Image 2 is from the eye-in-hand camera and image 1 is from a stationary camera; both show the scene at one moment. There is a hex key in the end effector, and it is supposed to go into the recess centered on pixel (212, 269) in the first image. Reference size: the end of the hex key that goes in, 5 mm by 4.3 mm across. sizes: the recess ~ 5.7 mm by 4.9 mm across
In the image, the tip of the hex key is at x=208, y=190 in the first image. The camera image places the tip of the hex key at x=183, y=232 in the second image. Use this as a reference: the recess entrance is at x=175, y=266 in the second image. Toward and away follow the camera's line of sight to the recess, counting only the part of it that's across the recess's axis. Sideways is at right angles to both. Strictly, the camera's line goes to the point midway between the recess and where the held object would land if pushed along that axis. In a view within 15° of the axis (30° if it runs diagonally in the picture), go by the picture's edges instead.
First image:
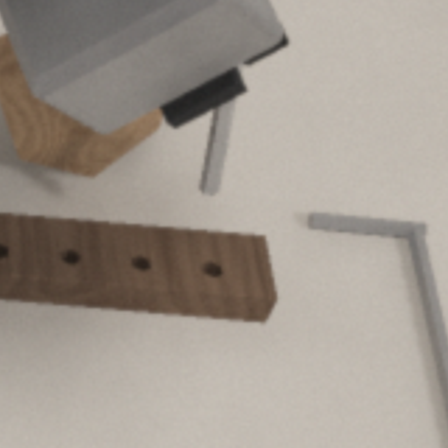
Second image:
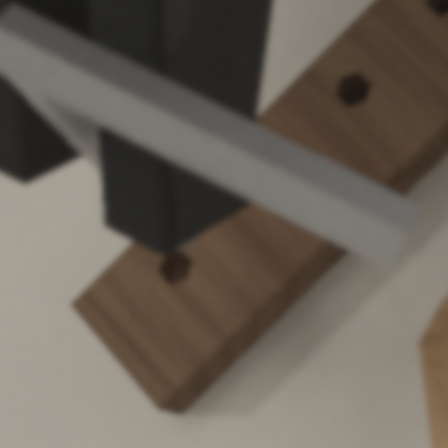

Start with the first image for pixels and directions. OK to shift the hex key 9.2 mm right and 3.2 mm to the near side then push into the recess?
Not yet. Swing the hex key's back end 11 degrees right and 8 degrees to the near side, pivoting on its tip. Roll it 19 degrees clockwise, as seen from its back end. Then make that move, and slide it straight in.
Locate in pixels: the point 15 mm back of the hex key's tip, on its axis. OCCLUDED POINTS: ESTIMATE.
x=217, y=143
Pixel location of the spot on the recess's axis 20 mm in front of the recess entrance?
x=235, y=220
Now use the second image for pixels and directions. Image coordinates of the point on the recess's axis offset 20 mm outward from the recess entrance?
x=124, y=239
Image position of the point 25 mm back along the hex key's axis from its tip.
x=154, y=198
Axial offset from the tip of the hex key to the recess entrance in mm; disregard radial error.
23.1 mm
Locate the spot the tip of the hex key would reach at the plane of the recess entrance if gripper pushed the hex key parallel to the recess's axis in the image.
x=237, y=265
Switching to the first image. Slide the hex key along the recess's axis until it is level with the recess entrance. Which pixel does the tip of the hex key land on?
x=182, y=247
